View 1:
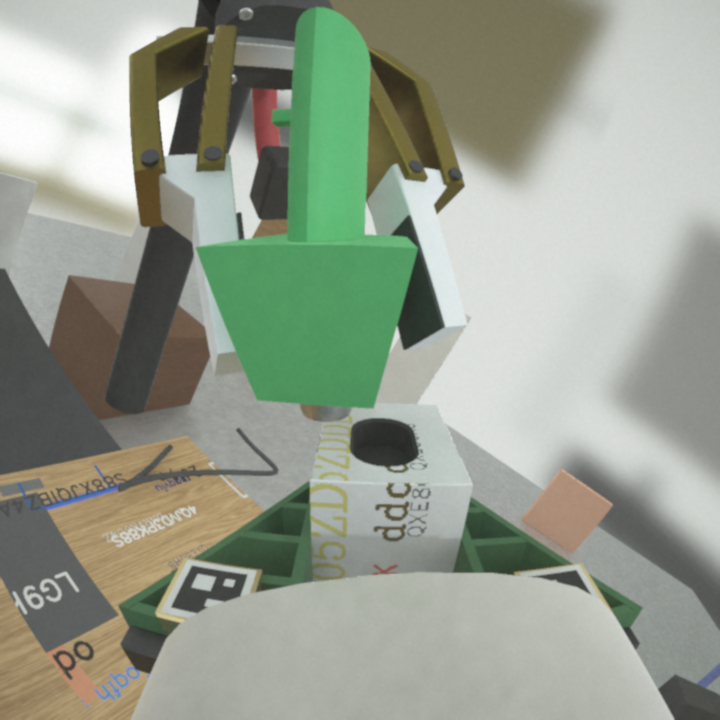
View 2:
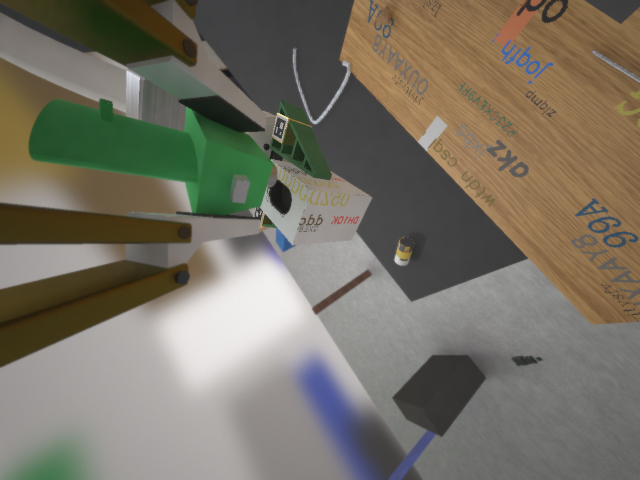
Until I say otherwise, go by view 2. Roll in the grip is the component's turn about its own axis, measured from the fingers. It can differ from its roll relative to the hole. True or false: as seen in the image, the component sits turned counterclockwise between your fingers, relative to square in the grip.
False

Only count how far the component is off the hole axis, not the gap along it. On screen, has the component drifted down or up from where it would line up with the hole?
Up

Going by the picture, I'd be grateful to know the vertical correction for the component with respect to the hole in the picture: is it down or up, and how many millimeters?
Down, 13.3 mm

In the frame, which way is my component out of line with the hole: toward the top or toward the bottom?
top

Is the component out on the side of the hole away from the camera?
No

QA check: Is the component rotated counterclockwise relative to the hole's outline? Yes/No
No

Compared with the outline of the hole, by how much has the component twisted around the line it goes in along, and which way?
Clockwise, 4°.

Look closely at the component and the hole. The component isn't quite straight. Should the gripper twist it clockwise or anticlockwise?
anticlockwise

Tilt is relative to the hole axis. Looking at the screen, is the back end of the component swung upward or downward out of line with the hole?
upward

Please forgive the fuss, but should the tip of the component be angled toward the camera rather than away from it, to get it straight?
No
